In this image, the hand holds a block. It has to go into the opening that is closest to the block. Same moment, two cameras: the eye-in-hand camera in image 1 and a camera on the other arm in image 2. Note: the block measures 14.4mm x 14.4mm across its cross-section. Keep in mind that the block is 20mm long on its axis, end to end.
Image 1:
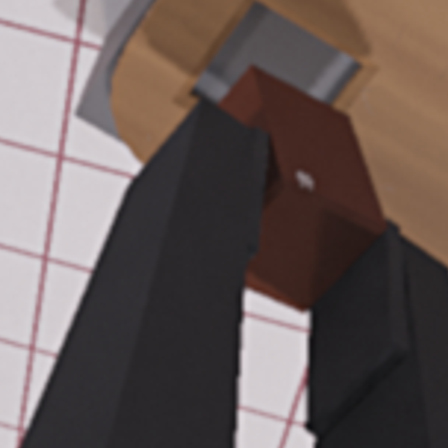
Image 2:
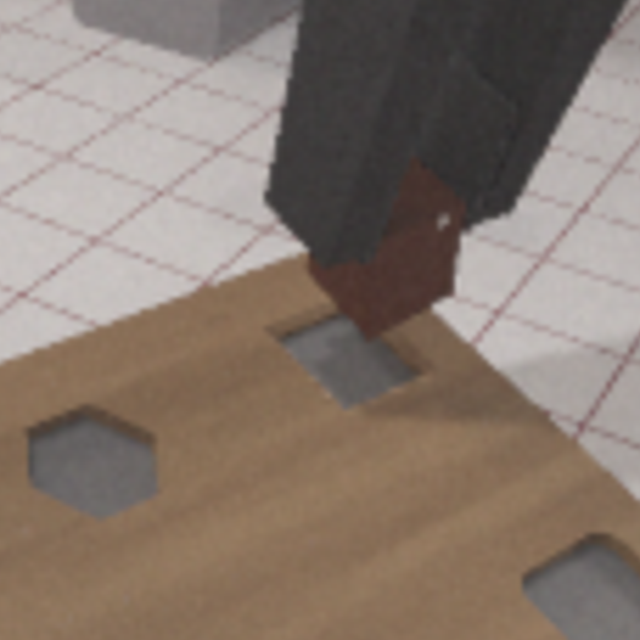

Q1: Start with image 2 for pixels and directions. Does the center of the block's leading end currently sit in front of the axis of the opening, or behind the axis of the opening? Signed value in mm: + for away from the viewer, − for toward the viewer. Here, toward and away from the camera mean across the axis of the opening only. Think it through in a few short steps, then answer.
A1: Image 2: leading end at (379, 287), opening at (351, 349)
Image 1: leading end at (261, 129), opening at (274, 84)
Let g be the gap along the axis, d the offset away from image 2's camera, and s the offset to the right in image 2
s ≈ 0.6 mm
In image 2 it looks 9.4 mm out along the axis: 0.76 g + 0.65 d = 9.4
In image 1 it looks -0.9 mm across the axis (right is positive): -0.99 d - 0.12 s = -0.9
Solving: g = 11.7 mm, d = 0.8 mm
=> 0.8
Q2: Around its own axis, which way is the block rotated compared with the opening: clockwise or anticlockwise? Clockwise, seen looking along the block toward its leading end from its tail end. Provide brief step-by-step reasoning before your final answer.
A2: Across its leading end, its midline runs from (341, 307) to (416, 267)
Matched to the opening, that would run from (343, 309) to (413, 265)
So it's rolled about 4° clockwise
=> clockwise
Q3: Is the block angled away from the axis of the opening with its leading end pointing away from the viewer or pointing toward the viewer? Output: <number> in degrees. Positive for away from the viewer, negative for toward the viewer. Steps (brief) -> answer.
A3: If it were straight, the block would be seen about 52° from end-on
It's seen about 40° from end-on
Its tail end leans 52 - 40 = 12° toward the viewer, so its leading end points away from the viewer
=> 12
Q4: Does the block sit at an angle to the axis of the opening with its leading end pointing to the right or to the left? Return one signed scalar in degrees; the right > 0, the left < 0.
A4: 9
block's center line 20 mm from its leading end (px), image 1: (294, 252)
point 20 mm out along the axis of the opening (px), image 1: (265, 173)
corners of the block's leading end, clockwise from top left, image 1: (251, 67), (339, 113), (271, 187), (184, 145)
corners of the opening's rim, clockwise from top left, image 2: (275, 331), (355, 299), (427, 368), (348, 404)
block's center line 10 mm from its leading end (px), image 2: (383, 239)
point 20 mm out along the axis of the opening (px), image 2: (390, 243)
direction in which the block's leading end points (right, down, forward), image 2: [0.02, 0.72, 0.70]
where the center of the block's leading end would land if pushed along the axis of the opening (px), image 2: (357, 347)
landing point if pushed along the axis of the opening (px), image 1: (267, 80)
